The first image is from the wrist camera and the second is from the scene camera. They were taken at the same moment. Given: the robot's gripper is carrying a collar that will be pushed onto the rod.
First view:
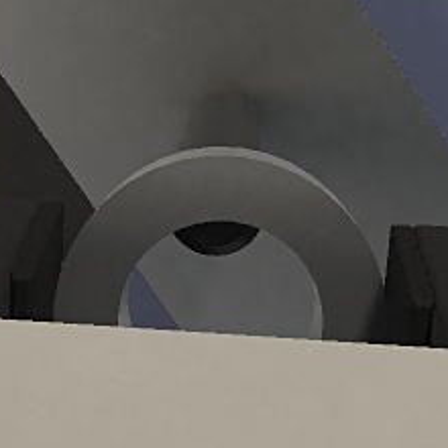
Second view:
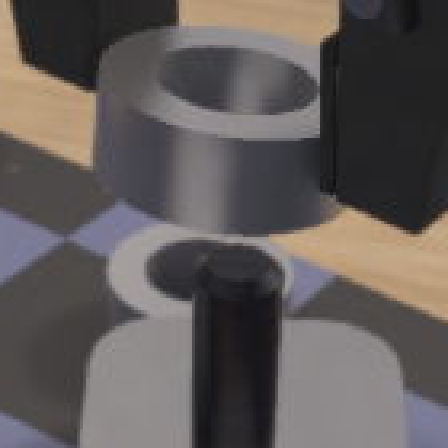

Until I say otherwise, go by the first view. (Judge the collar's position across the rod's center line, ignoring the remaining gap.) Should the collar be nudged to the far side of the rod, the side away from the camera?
No
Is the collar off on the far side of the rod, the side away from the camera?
Yes
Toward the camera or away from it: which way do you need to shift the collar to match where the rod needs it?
Toward
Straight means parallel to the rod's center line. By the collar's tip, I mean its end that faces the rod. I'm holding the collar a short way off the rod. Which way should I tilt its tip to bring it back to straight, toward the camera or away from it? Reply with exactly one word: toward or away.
toward
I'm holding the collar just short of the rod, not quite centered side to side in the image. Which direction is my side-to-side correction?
Leftward.
